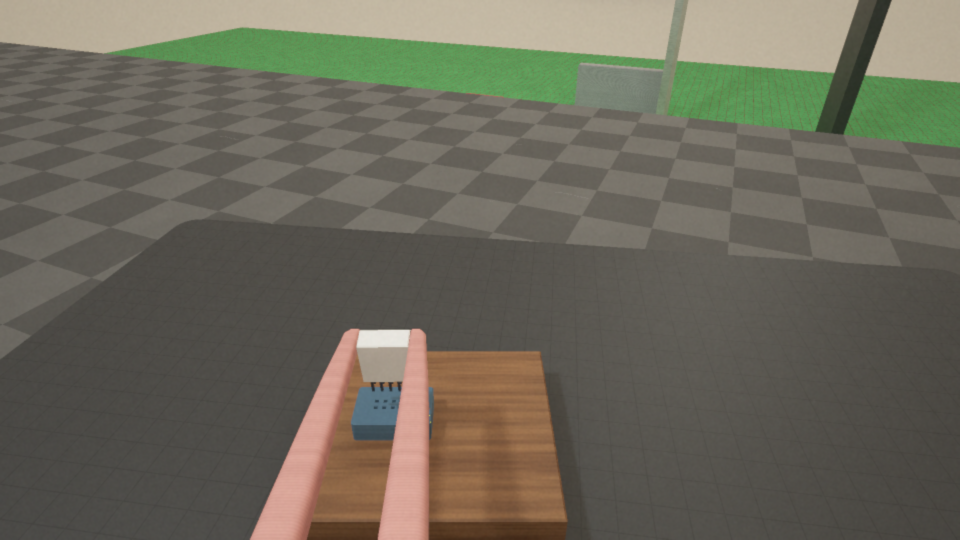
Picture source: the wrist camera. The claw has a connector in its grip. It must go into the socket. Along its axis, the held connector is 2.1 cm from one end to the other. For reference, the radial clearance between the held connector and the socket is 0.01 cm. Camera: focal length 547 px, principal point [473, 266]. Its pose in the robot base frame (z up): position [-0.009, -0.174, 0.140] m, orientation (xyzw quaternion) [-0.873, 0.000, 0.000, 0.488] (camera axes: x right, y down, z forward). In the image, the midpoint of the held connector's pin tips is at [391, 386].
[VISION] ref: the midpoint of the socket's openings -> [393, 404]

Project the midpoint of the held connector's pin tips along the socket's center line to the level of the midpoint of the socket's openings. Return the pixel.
[393, 404]

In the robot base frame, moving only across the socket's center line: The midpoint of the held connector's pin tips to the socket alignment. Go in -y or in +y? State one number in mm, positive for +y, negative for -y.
0.0

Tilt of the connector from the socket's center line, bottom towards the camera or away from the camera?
Away

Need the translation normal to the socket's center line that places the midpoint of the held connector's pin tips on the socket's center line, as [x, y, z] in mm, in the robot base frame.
[0.0, 0.0, 0.0]

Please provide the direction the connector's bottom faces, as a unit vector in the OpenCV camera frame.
[0.01, 0.76, 0.65]

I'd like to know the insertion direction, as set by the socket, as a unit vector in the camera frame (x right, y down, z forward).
[0.00, 0.85, 0.52]

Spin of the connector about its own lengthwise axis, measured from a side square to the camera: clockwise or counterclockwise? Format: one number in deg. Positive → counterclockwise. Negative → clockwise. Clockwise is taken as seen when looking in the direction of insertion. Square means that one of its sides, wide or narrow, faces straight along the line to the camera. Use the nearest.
-14

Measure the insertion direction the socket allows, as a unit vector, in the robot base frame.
[0.00, 0.00, -1.00]

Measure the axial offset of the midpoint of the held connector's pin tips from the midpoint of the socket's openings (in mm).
7.1
